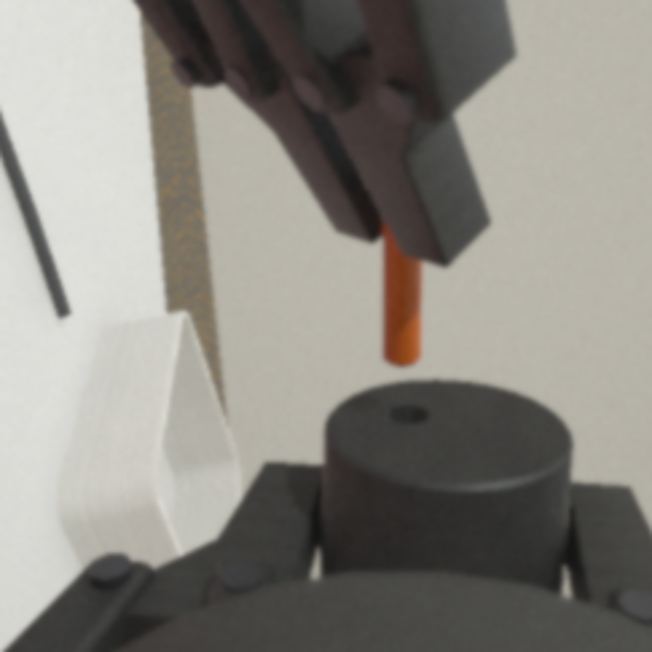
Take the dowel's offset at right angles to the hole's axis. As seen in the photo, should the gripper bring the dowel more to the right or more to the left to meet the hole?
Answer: It should bring it more to the right.
